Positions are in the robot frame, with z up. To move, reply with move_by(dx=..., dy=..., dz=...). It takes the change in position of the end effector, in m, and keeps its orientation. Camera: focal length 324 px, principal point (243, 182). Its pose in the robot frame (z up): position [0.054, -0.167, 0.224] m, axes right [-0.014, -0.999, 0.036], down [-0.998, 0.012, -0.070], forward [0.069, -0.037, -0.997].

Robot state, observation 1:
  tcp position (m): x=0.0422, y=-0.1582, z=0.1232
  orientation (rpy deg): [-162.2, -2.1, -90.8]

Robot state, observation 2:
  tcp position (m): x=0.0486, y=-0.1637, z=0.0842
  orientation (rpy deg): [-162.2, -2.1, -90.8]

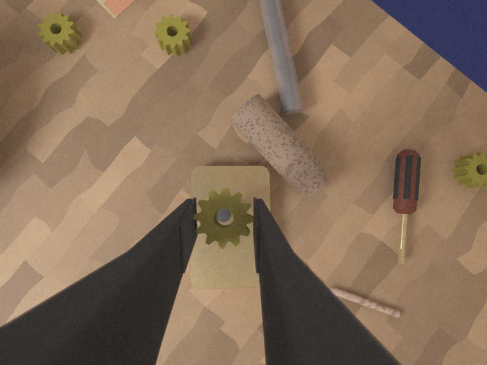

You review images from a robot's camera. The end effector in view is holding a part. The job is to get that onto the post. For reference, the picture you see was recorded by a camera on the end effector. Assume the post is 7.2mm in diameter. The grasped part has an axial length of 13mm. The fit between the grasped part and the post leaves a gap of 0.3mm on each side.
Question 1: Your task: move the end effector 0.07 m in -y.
move_by(dx=0.0000, dy=-0.0700, dz=0.0000)
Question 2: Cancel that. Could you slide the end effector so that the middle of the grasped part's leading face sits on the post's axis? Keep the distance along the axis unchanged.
move_by(dx=0.0004, dy=0.0013, dz=0.0000)
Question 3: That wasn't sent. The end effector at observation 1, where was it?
x=0.0422, y=-0.1582, z=0.1232
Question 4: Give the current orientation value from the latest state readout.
[-162.2, -2.1, -90.8]
